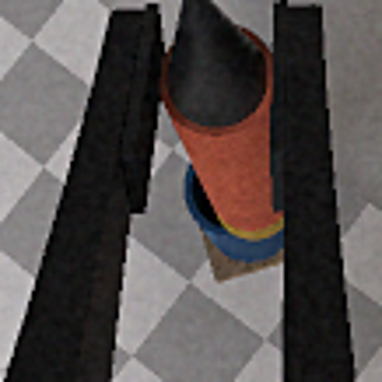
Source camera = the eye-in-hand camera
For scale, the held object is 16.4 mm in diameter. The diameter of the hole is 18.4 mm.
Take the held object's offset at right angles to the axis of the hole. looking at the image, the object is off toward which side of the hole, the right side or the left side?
the right side
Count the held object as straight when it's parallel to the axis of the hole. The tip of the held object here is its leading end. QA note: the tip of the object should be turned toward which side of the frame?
Right
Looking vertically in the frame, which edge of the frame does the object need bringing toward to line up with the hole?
The top edge
